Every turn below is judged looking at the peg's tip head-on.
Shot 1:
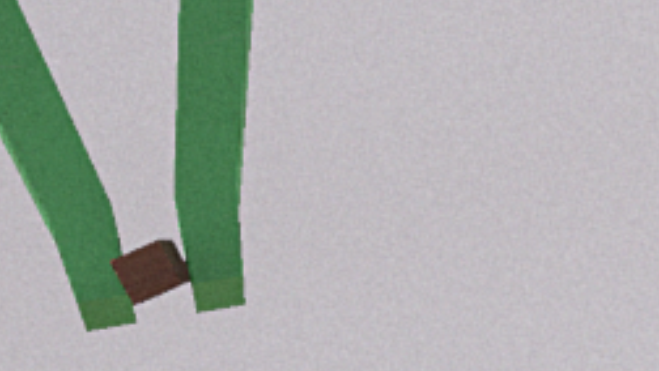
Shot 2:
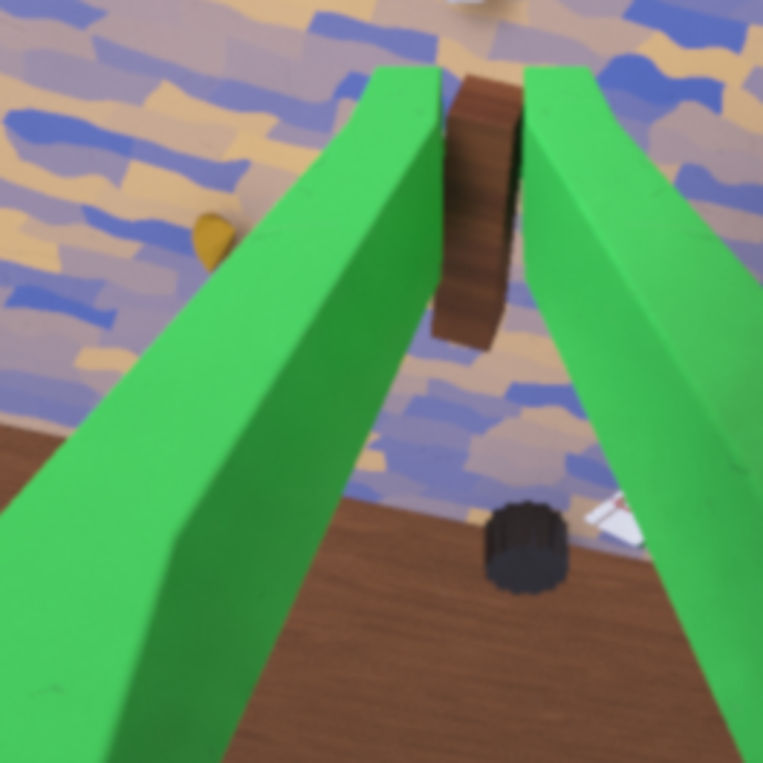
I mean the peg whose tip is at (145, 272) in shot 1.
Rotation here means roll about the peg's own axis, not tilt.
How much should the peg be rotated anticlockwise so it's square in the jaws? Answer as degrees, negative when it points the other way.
-16
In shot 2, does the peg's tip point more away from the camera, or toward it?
away
